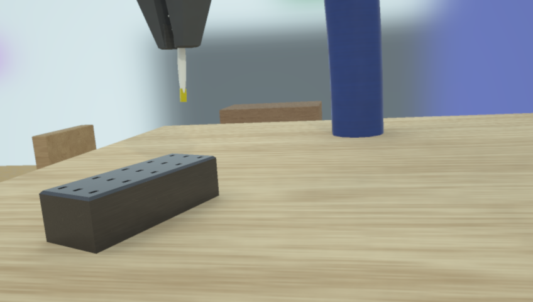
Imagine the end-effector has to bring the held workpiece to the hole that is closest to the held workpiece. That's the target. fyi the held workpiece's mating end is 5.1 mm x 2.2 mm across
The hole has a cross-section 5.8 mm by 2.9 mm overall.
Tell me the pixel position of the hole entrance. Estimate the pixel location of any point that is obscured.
x=185, y=156

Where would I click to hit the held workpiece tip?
x=183, y=101

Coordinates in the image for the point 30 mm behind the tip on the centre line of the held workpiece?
x=181, y=59

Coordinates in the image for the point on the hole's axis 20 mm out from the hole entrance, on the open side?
x=183, y=129

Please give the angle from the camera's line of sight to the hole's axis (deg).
79.3 deg

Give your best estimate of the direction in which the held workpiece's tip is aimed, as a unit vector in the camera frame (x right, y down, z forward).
[0.02, 0.99, 0.10]

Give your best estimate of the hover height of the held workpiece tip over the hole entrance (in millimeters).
40.3 mm

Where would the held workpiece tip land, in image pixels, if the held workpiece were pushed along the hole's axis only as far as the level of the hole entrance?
x=188, y=157

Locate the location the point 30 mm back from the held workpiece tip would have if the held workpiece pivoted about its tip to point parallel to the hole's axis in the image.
x=179, y=59

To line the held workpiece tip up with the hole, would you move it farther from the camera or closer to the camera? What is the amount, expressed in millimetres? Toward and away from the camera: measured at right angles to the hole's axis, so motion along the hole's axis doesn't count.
Can't tell exactly from this view: probably between 9.0 mm closer and 8.0 mm farther. I'd look again from closer, or from another side.

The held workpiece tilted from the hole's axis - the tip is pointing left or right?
left

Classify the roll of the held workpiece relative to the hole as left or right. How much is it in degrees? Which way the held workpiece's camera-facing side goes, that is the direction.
Can't tell exactly from this view: somewhere between 16.0 deg left and 48.0 deg right. A closer look or another angle would help.
